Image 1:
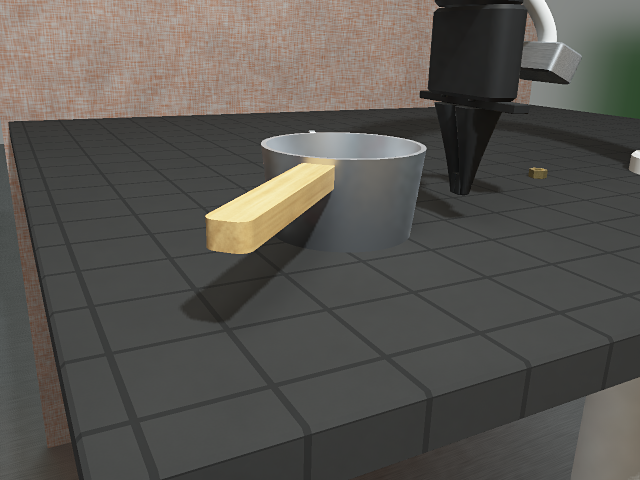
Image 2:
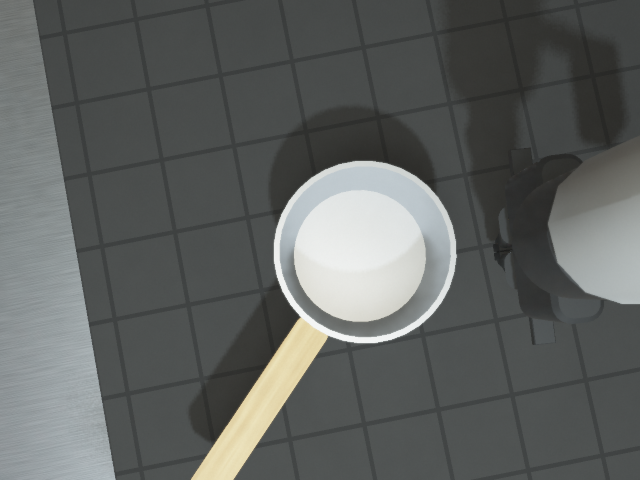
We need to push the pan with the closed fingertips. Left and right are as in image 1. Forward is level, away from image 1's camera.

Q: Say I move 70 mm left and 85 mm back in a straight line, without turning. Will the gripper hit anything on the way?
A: Yes
